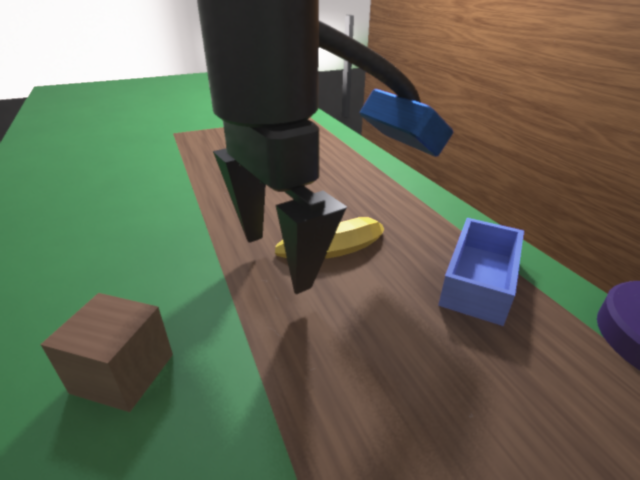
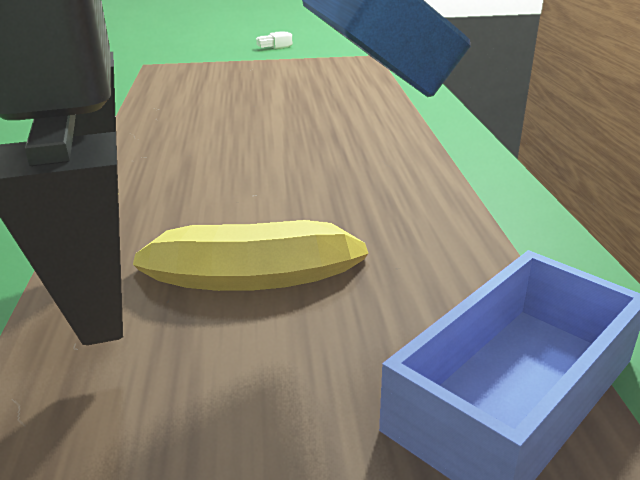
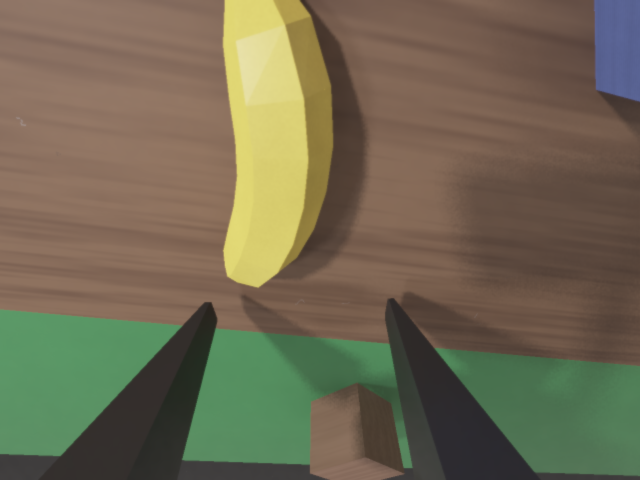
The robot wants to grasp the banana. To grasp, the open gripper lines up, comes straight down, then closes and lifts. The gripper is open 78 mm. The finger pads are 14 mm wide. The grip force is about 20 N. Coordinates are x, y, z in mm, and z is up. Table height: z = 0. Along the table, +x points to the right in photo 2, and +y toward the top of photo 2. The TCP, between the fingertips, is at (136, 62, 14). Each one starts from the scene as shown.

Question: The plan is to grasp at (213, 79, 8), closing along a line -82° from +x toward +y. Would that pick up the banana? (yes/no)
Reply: yes

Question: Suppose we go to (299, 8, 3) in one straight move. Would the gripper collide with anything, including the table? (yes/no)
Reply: yes

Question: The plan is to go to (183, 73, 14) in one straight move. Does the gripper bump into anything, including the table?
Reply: No

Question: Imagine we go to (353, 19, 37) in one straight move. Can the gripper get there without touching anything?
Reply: No

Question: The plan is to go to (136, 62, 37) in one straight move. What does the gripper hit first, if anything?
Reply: Nothing

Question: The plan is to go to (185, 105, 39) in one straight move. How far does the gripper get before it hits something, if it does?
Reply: All the way
